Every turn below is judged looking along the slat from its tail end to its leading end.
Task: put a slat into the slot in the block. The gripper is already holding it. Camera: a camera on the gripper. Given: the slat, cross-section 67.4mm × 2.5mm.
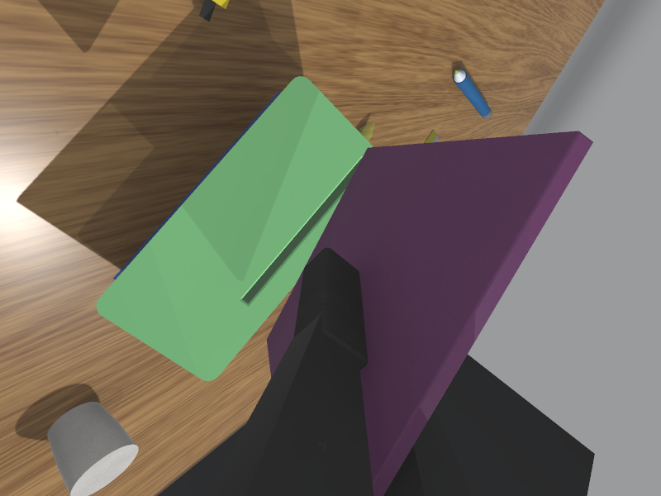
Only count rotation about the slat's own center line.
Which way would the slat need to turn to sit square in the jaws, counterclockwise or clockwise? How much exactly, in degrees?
12° clockwise
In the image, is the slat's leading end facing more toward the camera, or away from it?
Away
